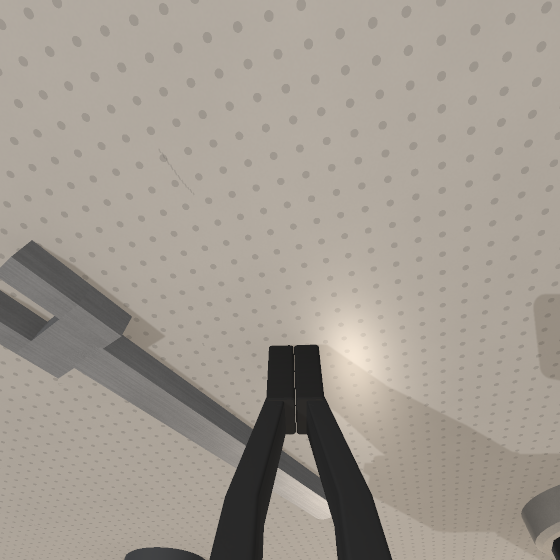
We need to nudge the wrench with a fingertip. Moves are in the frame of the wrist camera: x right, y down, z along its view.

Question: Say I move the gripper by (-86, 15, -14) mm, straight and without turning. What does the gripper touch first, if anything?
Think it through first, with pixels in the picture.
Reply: Path of the gripper's tip: (294, 363) to (80, 408)
Height above the table: 4 mm to 25 mm
Nothing is in the way.
Answer: Nothing
